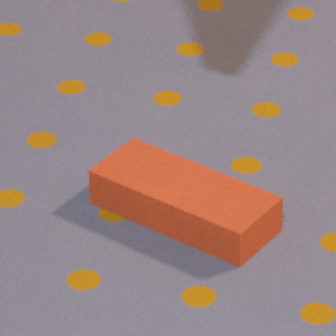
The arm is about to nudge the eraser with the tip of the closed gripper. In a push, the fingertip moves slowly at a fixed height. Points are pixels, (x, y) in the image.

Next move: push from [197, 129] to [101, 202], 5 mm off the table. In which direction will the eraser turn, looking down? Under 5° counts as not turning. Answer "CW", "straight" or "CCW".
CCW
